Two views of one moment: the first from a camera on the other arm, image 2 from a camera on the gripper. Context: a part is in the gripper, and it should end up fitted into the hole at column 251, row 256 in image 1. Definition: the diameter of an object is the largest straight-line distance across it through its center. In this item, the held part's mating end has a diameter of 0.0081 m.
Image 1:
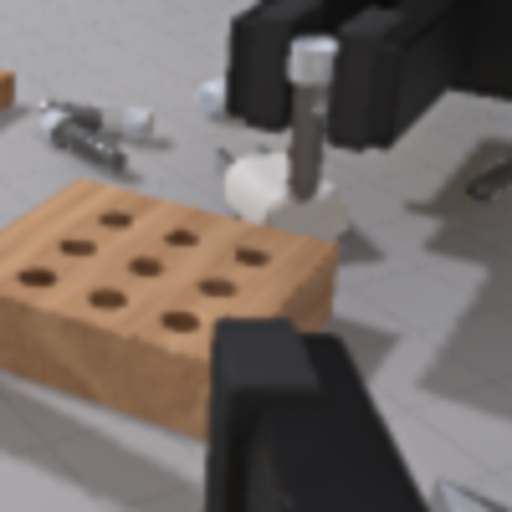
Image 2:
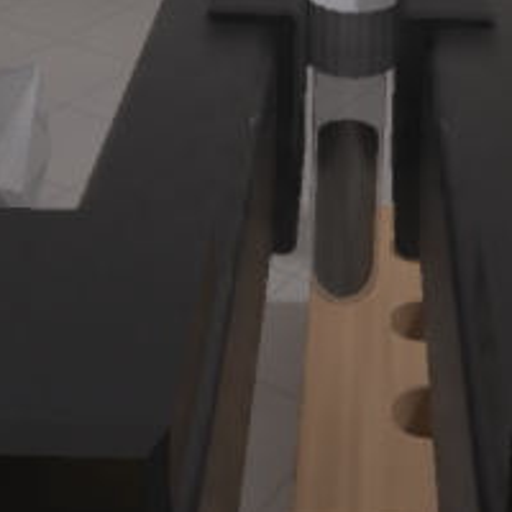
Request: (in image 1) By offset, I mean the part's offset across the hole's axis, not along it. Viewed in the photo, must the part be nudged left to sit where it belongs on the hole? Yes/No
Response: Yes

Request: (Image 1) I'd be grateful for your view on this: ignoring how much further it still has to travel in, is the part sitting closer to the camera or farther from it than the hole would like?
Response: closer

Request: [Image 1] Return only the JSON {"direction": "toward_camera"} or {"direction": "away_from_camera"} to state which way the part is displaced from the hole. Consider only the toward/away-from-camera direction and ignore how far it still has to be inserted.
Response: {"direction": "toward_camera"}

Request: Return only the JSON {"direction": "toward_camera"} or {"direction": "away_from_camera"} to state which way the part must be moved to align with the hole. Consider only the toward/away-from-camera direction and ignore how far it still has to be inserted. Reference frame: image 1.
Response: {"direction": "away_from_camera"}
